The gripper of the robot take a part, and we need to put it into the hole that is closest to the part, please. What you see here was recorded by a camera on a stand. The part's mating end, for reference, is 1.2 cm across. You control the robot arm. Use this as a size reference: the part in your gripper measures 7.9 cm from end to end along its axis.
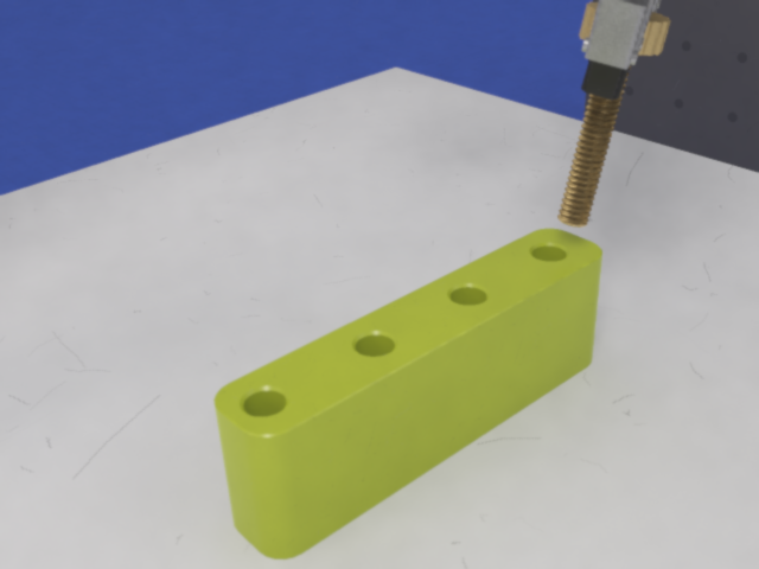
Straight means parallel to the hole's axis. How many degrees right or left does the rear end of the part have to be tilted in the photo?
10° left.

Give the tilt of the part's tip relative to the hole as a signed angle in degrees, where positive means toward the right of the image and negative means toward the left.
-10°

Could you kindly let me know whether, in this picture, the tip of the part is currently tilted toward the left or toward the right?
The tip is tilted toward the left.

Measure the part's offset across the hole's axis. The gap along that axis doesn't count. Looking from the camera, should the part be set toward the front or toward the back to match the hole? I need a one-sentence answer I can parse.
It should be set toward the front.

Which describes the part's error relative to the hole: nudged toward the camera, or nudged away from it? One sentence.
It's nudged away from the camera.

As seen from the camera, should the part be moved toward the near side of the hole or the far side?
near

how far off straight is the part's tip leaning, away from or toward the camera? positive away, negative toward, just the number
-5°

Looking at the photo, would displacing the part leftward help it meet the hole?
Yes

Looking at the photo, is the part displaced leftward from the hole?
No
